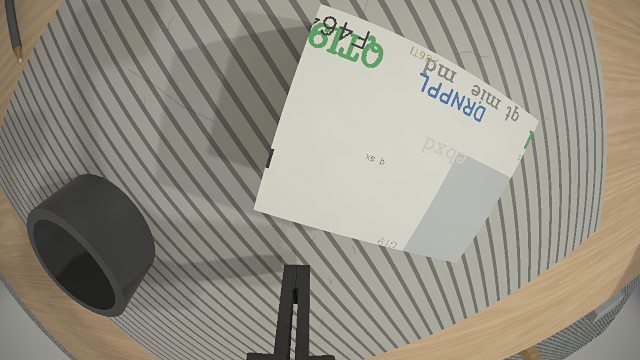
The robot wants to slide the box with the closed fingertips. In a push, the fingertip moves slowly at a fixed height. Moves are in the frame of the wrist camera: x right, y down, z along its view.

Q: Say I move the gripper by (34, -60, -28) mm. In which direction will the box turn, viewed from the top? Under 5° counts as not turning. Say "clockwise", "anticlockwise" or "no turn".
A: no turn
